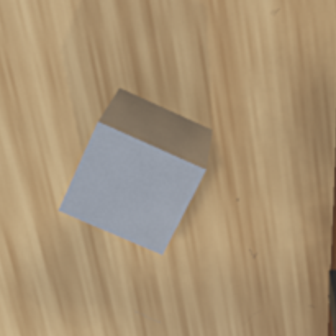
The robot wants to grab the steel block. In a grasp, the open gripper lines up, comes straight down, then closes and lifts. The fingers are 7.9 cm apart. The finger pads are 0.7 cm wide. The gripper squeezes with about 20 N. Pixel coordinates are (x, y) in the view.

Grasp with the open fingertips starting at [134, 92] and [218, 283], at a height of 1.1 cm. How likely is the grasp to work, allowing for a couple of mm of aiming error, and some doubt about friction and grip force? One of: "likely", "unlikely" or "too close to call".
unlikely
